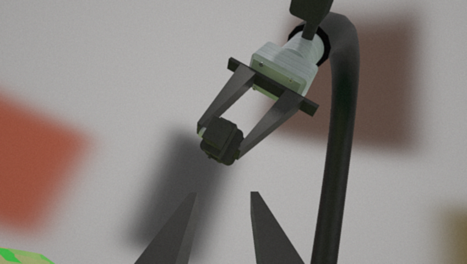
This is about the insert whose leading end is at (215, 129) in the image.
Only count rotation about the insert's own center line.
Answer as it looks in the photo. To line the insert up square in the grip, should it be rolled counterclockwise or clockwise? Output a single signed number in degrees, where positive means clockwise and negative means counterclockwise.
6

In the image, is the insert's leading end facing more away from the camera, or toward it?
Toward
